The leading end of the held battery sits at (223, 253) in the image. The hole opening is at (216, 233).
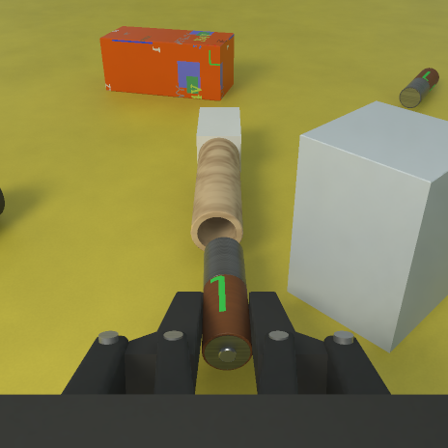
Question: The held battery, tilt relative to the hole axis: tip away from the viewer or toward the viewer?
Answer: Away

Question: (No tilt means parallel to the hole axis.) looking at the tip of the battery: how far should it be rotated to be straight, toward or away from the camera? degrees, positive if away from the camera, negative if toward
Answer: -2.5°

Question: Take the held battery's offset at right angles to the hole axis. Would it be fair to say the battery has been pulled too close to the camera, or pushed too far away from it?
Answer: pushed

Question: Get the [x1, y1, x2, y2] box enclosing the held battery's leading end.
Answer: [204, 236, 243, 269]

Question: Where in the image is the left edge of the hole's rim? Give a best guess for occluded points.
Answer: (197, 233)

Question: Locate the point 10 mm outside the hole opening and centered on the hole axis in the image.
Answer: (216, 249)

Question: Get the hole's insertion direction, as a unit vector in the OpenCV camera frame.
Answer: [0.00, -0.55, 0.84]

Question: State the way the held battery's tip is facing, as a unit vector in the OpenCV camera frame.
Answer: [-0.02, -0.51, 0.86]

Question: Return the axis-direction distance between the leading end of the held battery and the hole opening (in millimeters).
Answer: 10.6 mm

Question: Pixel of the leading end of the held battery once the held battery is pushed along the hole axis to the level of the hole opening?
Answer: (223, 236)
